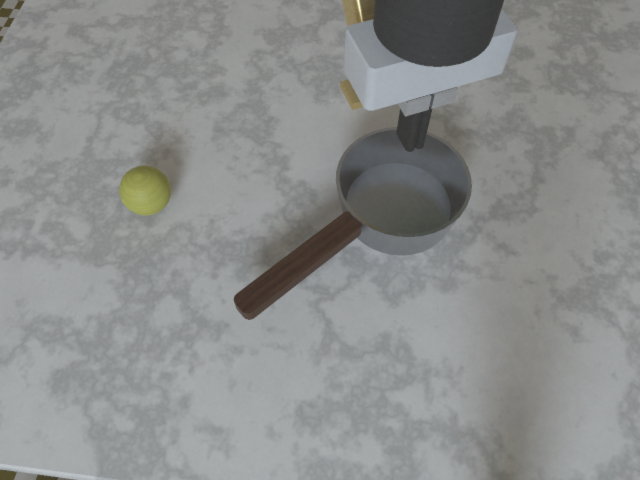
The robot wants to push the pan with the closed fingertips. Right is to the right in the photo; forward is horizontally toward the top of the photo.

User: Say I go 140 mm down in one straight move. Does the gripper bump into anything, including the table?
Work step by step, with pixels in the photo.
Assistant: Path of the gripper's tip: (409, 140) to (391, 232)
Height above the table: 134 mm to -6 mm
After 131 mm, a finger hits the pan at (391, 218).
Answer: Yes.
